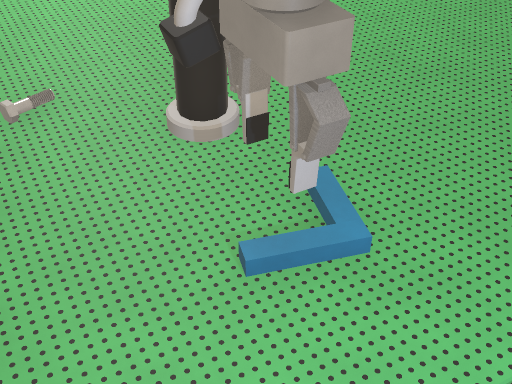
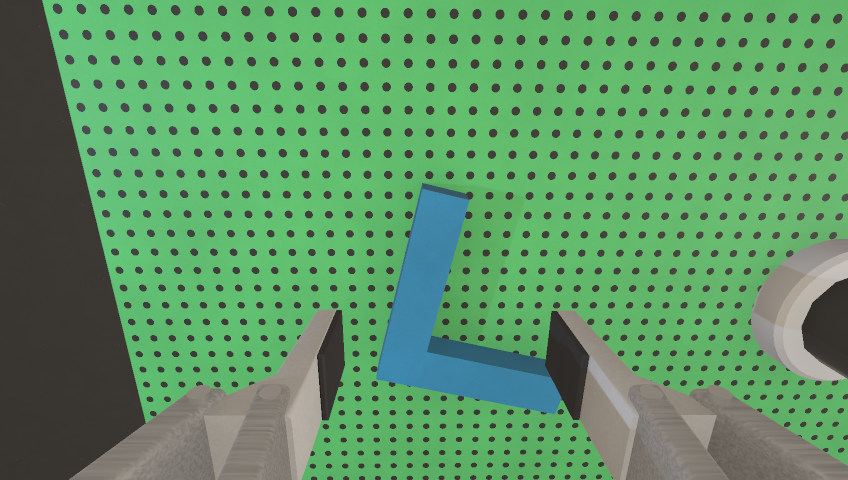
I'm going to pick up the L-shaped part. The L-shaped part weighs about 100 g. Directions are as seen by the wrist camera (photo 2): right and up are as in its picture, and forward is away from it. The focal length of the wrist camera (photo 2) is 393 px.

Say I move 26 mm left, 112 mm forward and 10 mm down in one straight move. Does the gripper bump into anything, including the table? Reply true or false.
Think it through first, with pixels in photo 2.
Path of the gripper's tip: (446, 338) to (394, 309)
Height above the table: 111 mm to 7 mm
Nothing is in the way.
Answer: false

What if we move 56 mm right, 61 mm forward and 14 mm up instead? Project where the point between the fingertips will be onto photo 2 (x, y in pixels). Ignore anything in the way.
(553, 277)

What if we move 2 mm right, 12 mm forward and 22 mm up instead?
(450, 269)

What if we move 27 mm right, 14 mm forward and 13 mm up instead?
(518, 293)
